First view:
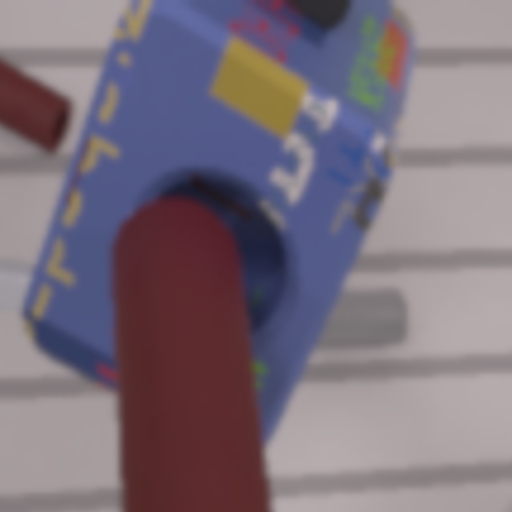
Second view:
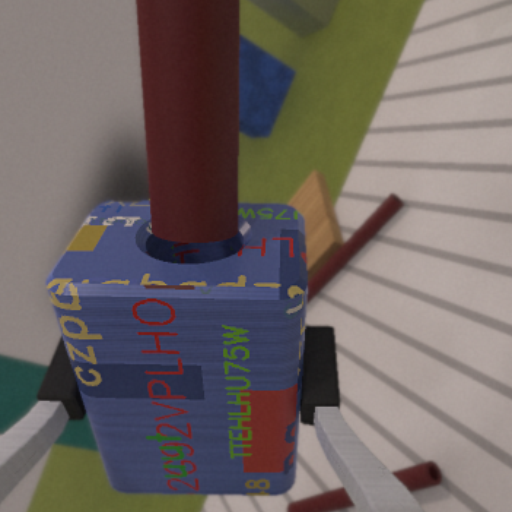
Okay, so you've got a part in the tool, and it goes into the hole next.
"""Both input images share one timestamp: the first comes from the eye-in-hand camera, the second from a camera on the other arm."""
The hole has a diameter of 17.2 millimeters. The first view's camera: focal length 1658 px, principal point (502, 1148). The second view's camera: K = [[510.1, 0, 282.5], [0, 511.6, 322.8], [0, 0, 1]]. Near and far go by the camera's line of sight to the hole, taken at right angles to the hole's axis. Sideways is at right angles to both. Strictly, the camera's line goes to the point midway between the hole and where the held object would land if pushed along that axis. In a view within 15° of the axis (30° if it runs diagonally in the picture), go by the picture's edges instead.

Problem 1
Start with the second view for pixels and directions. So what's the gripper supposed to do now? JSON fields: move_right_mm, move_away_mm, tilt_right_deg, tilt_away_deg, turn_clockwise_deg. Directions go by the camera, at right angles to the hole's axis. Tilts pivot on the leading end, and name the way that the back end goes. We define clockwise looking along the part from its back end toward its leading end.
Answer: {"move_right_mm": -0.2, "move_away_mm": 3.6, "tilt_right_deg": -4, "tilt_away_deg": -12, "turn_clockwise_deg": 0}
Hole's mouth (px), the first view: (210, 266)
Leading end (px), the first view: (176, 265)
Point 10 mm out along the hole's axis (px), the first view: (198, 299)
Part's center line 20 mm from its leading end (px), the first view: (184, 357)
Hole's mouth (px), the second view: (194, 233)
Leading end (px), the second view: (195, 230)
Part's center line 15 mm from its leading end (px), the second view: (192, 134)
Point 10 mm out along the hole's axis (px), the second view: (189, 178)
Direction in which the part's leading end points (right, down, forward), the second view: [-0.05, 0.90, 0.44]
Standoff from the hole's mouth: 3 mm
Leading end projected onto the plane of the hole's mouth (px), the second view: (196, 243)
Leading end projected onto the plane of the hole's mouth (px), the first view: (179, 257)
